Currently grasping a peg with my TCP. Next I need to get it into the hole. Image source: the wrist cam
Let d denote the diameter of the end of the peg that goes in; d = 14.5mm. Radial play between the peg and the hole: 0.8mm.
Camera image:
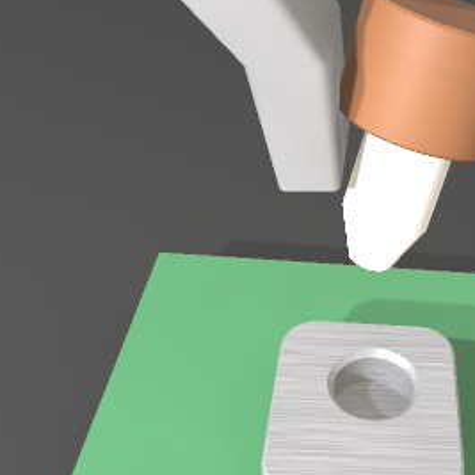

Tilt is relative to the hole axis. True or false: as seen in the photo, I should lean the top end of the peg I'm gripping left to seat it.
True
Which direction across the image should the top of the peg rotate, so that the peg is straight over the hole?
Left
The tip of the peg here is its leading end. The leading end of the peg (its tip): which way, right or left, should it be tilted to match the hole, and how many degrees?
Right, 11°
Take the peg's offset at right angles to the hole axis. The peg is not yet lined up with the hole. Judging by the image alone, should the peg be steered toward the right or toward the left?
Toward the right
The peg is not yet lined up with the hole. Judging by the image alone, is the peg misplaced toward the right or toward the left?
Toward the left
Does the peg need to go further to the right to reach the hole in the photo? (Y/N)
Y
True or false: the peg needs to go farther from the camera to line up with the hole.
True
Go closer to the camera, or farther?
Farther.
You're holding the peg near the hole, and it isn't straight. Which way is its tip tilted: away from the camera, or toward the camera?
toward
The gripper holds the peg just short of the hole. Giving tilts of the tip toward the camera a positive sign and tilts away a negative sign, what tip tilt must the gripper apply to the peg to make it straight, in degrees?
-11°
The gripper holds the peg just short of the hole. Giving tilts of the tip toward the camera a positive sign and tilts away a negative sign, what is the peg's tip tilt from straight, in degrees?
+11°
